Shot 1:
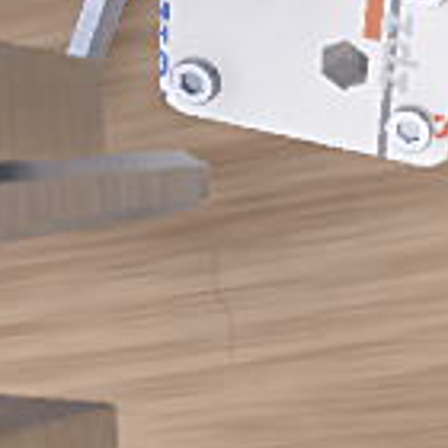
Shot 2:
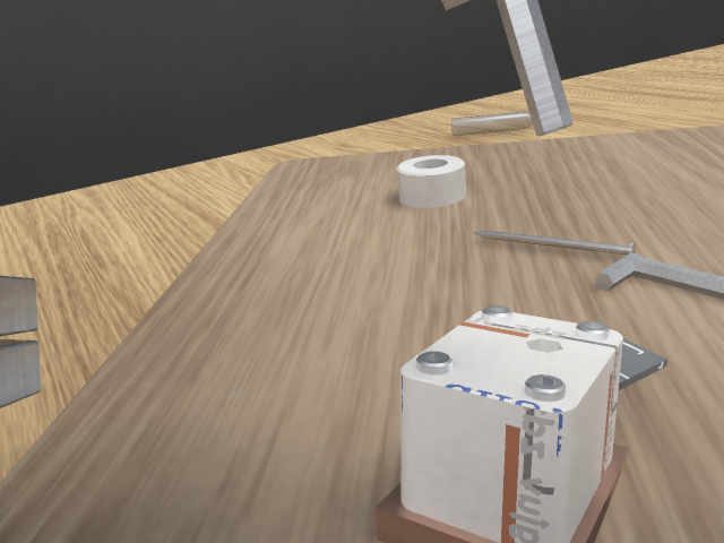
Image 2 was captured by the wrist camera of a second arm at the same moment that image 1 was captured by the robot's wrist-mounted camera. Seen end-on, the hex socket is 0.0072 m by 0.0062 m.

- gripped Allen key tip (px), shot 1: [184, 181]
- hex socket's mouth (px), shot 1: [344, 65]
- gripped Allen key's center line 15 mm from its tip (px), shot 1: [105, 190]
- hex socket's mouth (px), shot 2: [544, 345]
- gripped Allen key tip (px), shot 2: [555, 131]
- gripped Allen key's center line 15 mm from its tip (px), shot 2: [530, 46]
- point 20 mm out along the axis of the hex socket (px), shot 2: [550, 243]
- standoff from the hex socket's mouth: 40.1 mm
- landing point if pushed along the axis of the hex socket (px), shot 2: [542, 347]
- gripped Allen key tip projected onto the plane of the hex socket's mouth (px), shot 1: [336, 63]

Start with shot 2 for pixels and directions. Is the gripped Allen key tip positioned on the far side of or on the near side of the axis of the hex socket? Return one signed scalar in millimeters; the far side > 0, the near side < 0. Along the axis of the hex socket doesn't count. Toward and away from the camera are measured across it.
-1.0

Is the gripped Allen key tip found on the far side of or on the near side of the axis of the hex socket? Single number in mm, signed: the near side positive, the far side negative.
1.0

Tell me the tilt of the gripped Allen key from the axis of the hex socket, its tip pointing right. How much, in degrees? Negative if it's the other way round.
19

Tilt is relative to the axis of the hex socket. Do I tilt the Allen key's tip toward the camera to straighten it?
No.

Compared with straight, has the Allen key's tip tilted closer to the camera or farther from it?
Closer to the camera.

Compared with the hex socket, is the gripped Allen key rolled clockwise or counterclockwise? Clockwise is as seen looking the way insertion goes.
counterclockwise

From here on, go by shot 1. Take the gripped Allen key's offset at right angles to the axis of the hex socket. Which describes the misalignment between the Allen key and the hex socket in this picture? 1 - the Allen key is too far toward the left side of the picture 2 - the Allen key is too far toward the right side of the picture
1
